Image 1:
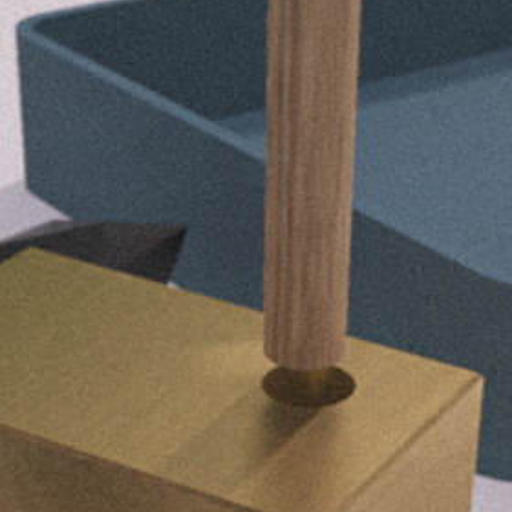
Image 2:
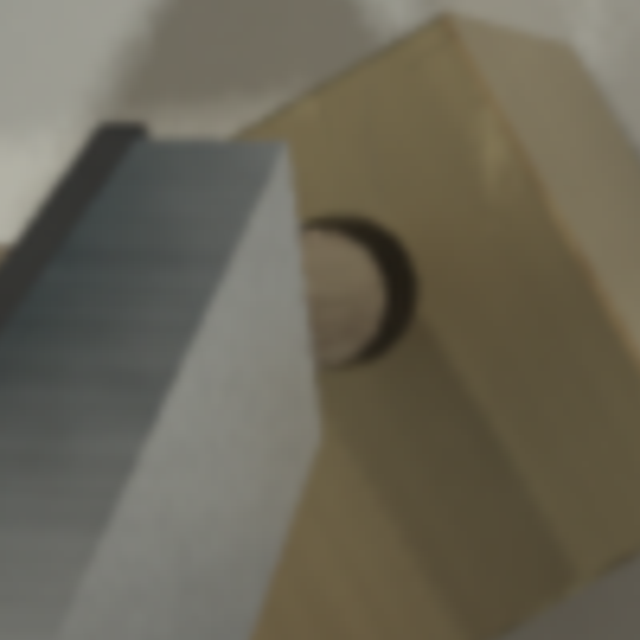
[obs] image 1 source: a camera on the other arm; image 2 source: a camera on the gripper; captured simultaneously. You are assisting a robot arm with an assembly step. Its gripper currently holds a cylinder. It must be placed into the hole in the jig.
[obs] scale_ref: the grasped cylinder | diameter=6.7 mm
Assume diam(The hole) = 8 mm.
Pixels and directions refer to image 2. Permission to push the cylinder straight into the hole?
Yes. It's lined up and straight, so push it straight in.
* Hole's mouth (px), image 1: (308, 384)
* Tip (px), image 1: (304, 350)
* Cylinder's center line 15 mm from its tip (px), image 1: (309, 179)
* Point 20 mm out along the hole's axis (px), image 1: (315, 156)
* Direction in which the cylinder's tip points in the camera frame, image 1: [-0.02, 0.84, 0.54]
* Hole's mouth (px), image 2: (340, 292)
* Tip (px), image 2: (315, 300)
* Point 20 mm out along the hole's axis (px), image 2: (209, 306)
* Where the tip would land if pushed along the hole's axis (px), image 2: (332, 298)
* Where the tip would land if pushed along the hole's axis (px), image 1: (303, 383)
